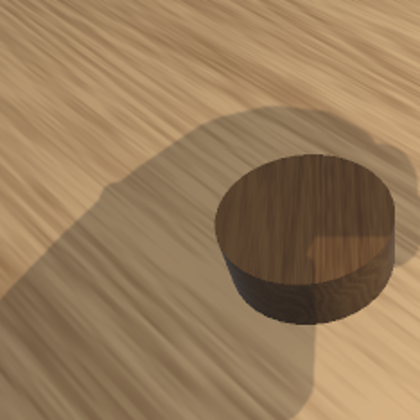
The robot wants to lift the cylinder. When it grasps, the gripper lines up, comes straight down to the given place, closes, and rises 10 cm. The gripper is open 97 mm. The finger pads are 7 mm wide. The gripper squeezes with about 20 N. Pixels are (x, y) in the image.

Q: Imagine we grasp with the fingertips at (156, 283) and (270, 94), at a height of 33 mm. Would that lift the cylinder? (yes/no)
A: no
